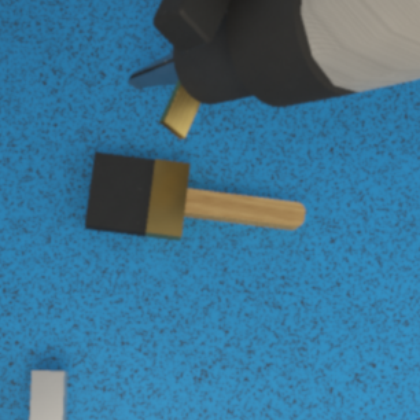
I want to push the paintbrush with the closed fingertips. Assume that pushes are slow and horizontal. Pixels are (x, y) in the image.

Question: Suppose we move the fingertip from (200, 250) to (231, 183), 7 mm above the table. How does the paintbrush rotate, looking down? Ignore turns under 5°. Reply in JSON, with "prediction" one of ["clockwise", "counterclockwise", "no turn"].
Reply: {"prediction": "counterclockwise"}
